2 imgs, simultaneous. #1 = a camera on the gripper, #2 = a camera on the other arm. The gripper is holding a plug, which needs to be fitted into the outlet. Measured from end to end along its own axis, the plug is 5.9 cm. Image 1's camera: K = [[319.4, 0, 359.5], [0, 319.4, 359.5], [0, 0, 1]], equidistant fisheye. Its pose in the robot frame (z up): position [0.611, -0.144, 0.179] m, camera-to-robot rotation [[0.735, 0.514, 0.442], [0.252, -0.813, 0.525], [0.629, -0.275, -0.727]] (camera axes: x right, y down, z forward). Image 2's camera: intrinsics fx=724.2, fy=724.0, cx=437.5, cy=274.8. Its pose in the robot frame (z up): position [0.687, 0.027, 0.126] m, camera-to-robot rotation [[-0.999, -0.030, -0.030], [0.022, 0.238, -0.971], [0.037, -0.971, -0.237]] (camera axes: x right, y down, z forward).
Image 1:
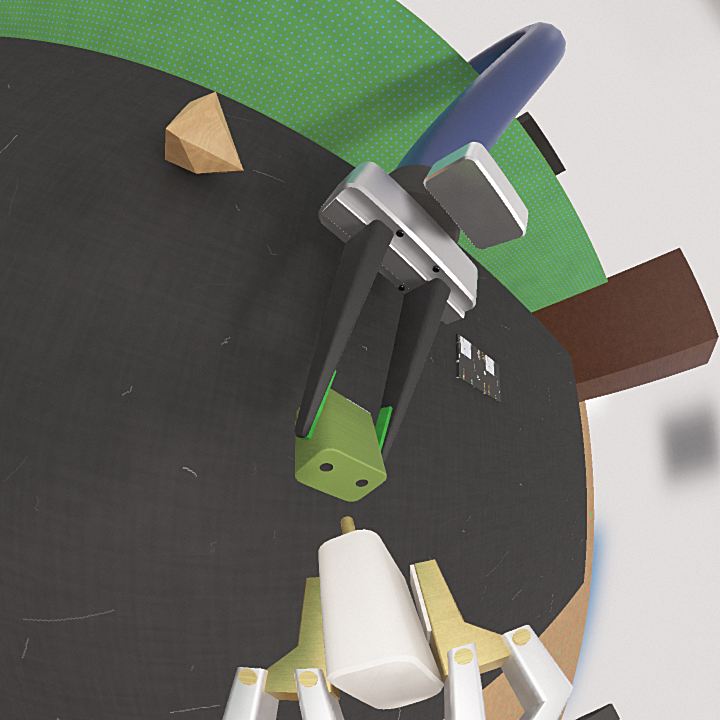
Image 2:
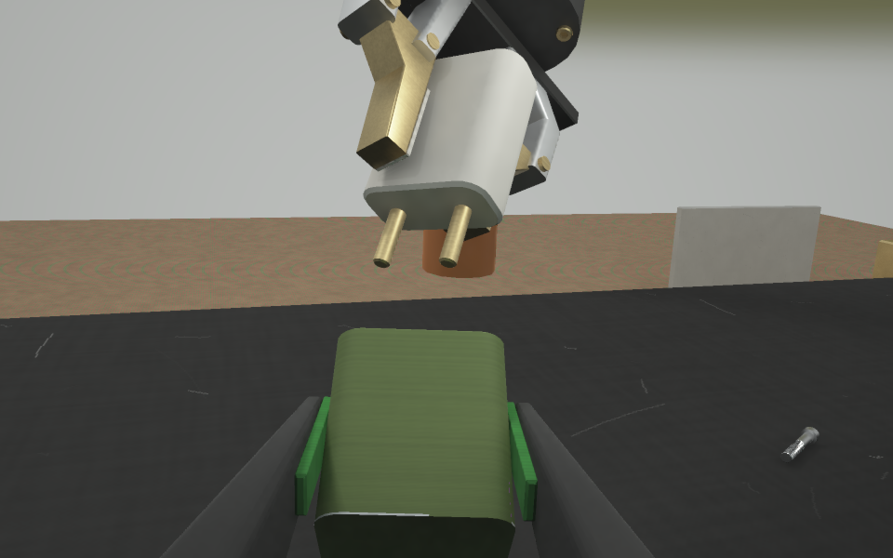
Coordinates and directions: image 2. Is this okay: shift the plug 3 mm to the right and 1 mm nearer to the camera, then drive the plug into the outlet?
Not yet. Tilt the plug's rear end 14° to the left and 16° further from the camera, pivoting on its tip. Twist it 27° anticlockwise, as seen from its rear end. Then make that move, and push it straight in.
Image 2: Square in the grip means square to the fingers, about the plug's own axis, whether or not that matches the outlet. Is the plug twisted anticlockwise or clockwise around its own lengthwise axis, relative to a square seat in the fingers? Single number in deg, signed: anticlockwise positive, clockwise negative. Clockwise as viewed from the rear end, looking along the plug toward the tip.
+16
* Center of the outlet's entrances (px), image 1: (344, 475)
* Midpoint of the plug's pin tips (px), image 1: (357, 537)
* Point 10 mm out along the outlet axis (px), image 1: (347, 495)
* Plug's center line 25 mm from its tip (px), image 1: (368, 589)
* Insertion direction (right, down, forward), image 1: [-0.14, -0.52, 0.85]
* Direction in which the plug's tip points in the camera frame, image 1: [-0.14, -0.17, 0.98]
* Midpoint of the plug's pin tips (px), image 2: (413, 264)
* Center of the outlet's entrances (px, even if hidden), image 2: (422, 357)
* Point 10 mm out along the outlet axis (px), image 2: (423, 320)
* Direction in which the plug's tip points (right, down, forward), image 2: [-0.26, 0.87, -0.43]
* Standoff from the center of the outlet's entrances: 28 mm
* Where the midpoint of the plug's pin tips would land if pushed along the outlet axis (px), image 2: (408, 359)
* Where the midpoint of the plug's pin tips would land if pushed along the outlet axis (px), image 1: (348, 479)
